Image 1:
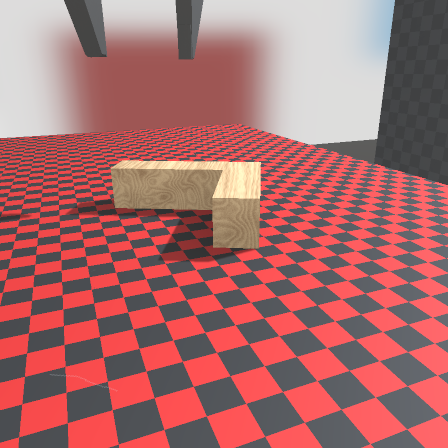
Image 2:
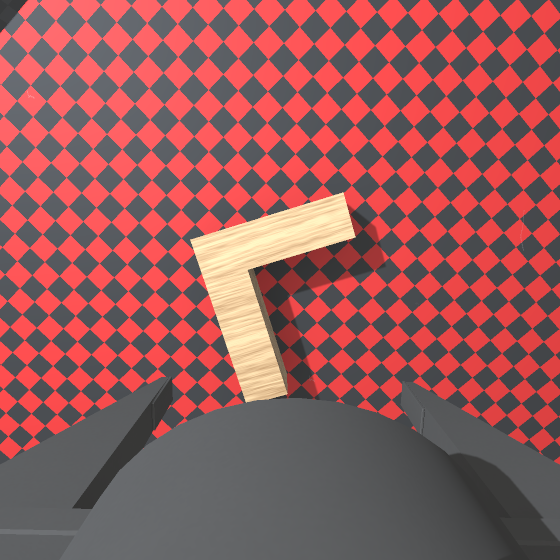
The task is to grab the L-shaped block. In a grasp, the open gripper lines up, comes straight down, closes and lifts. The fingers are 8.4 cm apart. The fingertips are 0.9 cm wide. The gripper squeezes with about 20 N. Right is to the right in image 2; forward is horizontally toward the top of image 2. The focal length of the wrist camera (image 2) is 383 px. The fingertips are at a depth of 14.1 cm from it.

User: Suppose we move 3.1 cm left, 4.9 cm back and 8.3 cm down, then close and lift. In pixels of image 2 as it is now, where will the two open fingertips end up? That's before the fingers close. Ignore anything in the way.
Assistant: [163, 402] and [302, 405]

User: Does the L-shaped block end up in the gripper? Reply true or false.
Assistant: false
